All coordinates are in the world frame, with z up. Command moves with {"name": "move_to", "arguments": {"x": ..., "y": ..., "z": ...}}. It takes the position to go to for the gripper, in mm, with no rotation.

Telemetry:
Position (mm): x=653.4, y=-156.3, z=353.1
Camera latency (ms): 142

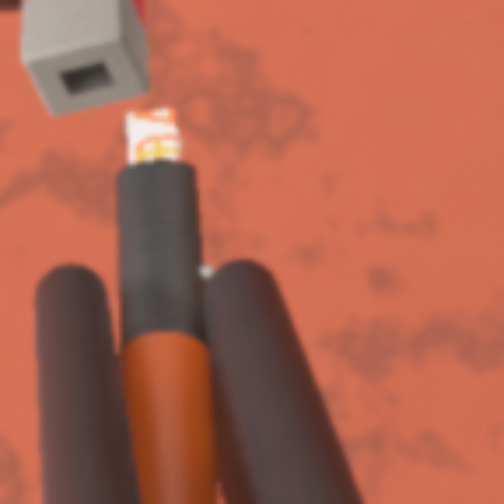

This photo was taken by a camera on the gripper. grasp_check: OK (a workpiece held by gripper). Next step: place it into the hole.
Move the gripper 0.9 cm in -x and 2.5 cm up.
{"name": "move_to", "arguments": {"x": 644.4, "y": -156.3, "z": 378.1}}
